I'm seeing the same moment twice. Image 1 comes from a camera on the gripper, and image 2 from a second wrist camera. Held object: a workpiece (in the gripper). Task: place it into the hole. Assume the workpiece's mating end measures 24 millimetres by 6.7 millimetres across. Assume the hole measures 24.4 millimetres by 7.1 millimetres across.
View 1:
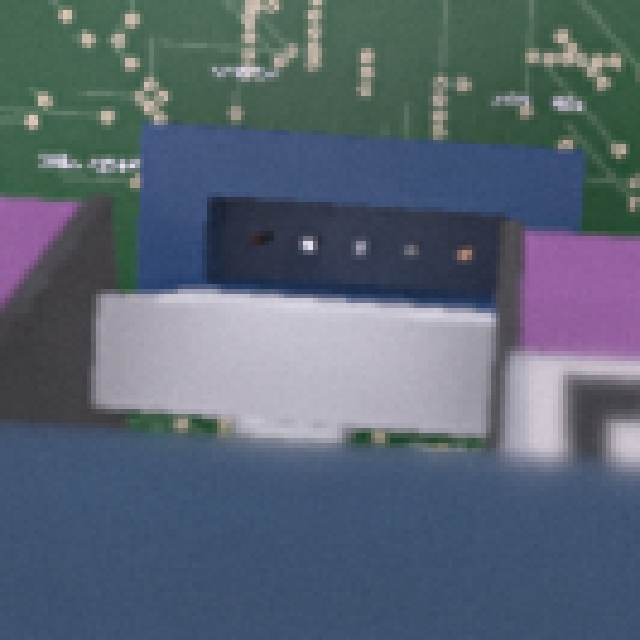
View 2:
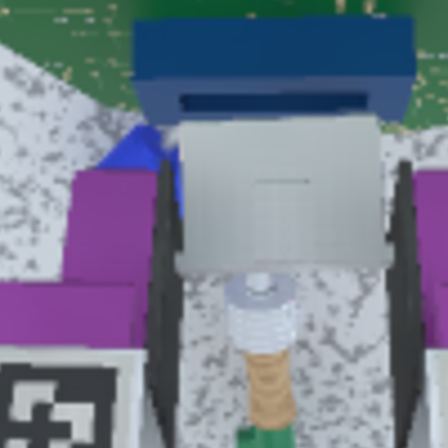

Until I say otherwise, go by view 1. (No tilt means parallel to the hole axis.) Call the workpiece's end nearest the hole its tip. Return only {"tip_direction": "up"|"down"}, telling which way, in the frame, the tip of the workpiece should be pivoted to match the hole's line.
{"tip_direction": "up"}

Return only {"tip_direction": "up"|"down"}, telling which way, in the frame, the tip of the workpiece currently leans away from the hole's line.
{"tip_direction": "down"}

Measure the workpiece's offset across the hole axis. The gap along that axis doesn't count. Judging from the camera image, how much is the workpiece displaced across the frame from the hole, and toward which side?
1 mm toward the left

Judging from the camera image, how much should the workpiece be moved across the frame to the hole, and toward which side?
1 mm toward the right

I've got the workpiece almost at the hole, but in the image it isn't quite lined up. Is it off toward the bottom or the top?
bottom

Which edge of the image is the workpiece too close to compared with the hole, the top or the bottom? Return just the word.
bottom
